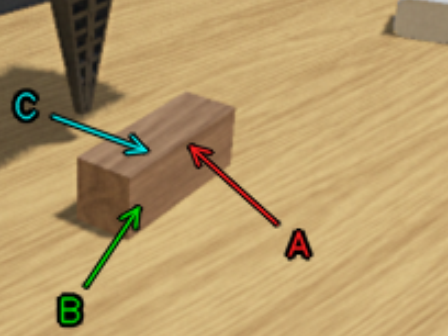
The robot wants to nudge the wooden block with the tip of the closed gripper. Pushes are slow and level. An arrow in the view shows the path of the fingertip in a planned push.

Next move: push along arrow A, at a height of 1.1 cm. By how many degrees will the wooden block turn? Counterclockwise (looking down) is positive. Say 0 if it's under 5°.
19
